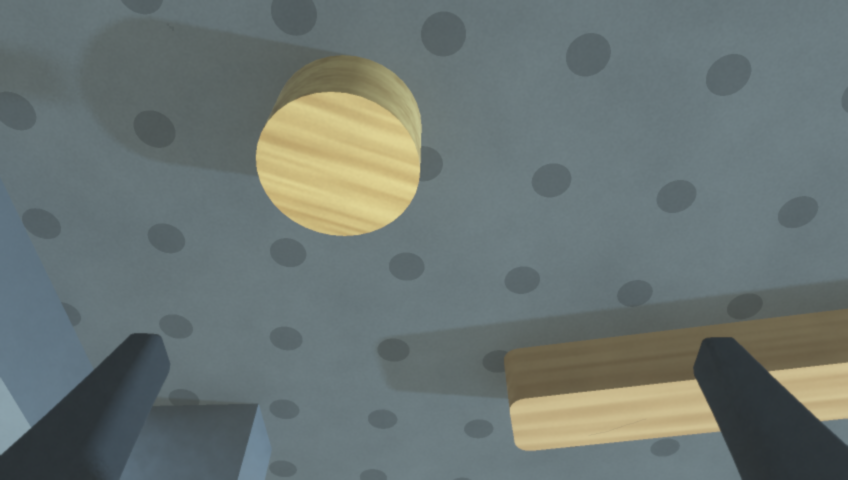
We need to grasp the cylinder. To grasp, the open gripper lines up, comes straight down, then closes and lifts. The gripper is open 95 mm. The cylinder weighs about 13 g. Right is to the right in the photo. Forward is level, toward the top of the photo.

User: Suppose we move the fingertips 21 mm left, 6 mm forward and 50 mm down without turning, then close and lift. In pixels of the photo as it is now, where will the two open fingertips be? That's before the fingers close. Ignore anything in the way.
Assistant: [141, 179] and [544, 181]

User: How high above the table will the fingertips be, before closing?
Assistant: 15 mm

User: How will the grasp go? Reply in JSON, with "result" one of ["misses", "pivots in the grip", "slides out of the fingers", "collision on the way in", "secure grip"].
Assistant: {"result": "secure grip"}

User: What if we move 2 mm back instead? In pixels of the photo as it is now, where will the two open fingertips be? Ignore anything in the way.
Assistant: [168, 356] and [695, 360]

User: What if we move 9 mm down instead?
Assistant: [181, 315] and [682, 318]
